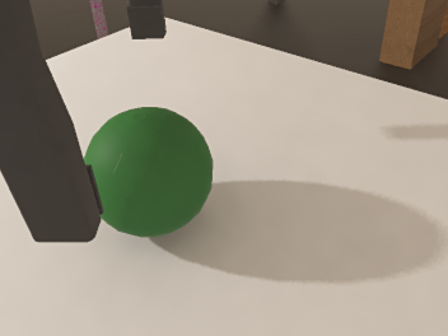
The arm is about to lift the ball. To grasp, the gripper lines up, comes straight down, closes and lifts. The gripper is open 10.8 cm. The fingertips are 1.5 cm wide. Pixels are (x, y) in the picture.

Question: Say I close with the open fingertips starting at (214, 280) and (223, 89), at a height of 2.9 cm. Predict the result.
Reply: It slips out as the fingers close.
